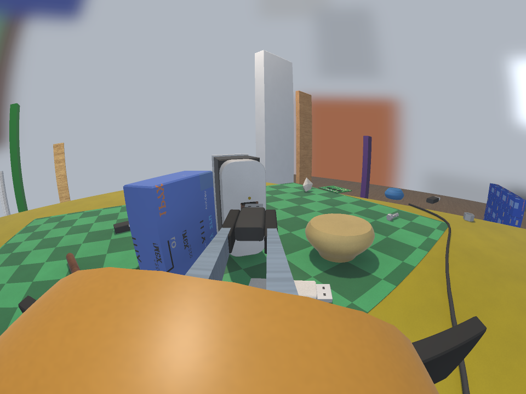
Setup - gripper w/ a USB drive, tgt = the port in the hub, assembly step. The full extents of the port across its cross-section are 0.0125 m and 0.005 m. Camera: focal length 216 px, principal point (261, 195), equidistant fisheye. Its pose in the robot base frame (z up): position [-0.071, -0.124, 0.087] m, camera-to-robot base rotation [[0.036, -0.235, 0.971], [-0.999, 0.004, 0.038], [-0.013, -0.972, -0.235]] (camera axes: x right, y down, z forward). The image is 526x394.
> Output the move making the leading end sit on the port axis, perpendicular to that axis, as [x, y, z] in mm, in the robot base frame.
[-0.9, 2.6, 0.6]

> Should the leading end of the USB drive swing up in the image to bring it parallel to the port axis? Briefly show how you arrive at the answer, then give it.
Leading end at (254, 206)
30 mm back along its center line: (251, 224)
If it were straight, that would be at (268, 221)
The difference has a component of 2.1 px down in the image
At about 1.69 px/mm, that's 2.1 / 1.69 = 1.2 mm
Its rear end leans asin(1.2 / 30) = 2° that way, so its leading end points up in the image
Answer: no

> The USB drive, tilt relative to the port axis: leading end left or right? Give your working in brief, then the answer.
Leading end at (254, 206)
30 mm back along its center line: (251, 224)
If it were straight, that would be at (268, 221)
The difference has a component of 16.7 px left
At about 1.75 px/mm, that's 16.7 / 1.75 = 9.5 mm
Its rear end leans asin(9.5 / 30) = 18° that way, so its leading end points right
Answer: right

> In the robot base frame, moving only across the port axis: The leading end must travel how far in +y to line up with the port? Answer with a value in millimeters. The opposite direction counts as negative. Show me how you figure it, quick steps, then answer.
Move right ≈ -2.7 mm, along [0.33, -0.95, -0.01]
Move down in the image ≈ -0.5 mm, along [0.00, 0.01, -1.00]
y: -2.7 × -0.95 + -0.5 × 0.01 = 2.6 mm
Answer: 2.6

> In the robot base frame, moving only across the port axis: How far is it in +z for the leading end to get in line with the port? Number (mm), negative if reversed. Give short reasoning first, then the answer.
Move right ≈ -2.7 mm, along [0.33, -0.95, -0.01]
Move down in the image ≈ -0.5 mm, along [0.00, 0.01, -1.00]
z: -2.7 × -0.01 + -0.5 × -1.0 = 0.5 mm
Answer: 0.5

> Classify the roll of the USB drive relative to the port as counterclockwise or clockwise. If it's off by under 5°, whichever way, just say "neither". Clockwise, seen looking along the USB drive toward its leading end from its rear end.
neither

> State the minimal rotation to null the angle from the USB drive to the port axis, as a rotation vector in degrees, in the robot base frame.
[-1, 2, 19]
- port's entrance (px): (249, 205)
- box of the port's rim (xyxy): [240, 201, 258, 210]
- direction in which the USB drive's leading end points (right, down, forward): [0.03, -0.27, 0.96]
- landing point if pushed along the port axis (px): (253, 206)
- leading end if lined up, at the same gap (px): (250, 206)
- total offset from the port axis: 2.8 mm
